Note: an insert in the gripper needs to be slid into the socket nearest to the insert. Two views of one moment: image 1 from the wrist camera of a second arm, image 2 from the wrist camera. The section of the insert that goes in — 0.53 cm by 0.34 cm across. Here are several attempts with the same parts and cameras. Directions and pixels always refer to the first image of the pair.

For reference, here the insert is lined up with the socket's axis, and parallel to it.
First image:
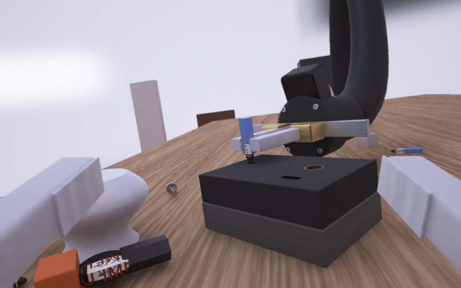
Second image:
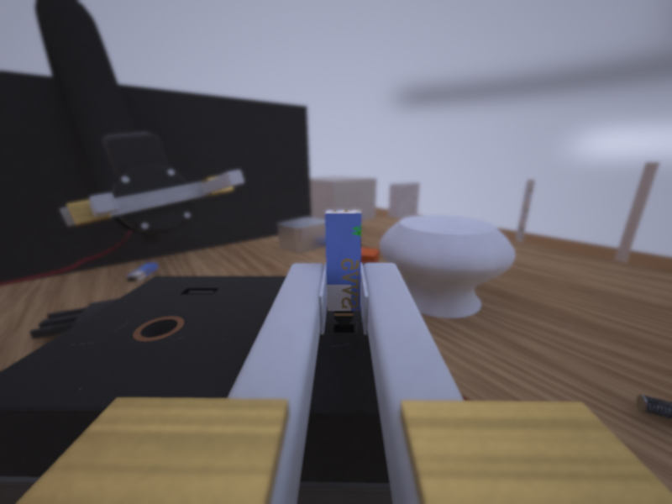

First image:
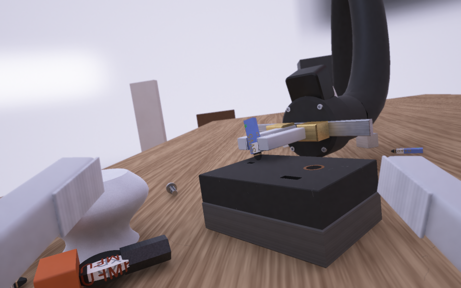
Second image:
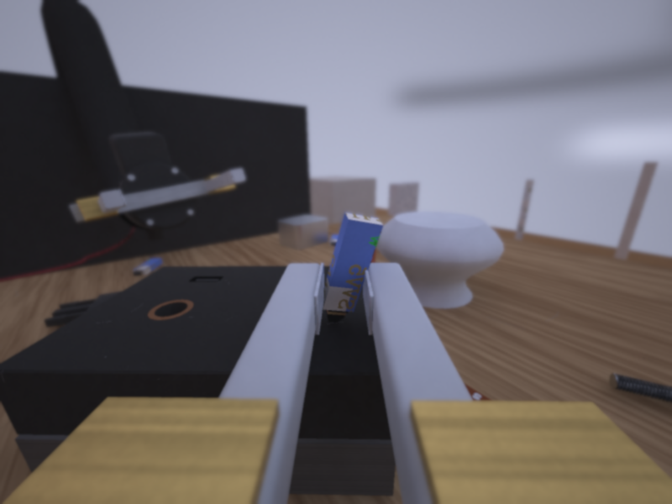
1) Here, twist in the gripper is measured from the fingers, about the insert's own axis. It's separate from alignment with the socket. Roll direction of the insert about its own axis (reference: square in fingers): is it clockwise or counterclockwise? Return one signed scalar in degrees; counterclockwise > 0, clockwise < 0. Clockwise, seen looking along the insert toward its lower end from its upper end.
11

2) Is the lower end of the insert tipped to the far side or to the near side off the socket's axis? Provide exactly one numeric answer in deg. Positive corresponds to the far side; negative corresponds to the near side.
-16

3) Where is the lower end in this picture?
[258, 160]
